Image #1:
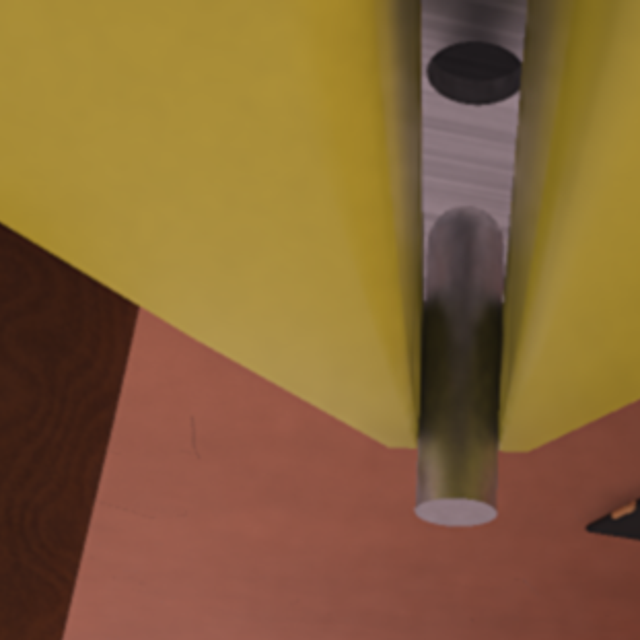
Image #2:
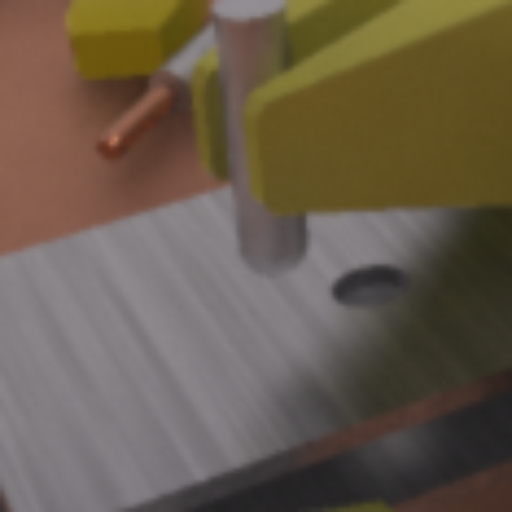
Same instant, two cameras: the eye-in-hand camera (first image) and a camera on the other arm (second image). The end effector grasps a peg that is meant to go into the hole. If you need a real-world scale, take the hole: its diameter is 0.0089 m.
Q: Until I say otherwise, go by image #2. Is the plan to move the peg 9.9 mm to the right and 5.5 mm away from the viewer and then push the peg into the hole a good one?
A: Not yet. Swing the peg's back end 3° to the left, pivoting on its tip. Then make that move, and guide it straight in.
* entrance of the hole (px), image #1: (475, 74)
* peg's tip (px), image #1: (466, 212)
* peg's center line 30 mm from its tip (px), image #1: (456, 502)
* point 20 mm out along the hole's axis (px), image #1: (463, 281)
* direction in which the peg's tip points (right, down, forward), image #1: [0.04, -0.97, 0.25]
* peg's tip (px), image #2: (276, 272)
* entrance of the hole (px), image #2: (370, 285)
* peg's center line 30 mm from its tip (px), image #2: (249, 13)
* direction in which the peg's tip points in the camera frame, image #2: [0.03, 0.93, 0.37]
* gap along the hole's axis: 7.0 mm
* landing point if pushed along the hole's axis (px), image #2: (285, 327)
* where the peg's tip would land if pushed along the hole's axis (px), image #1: (470, 148)
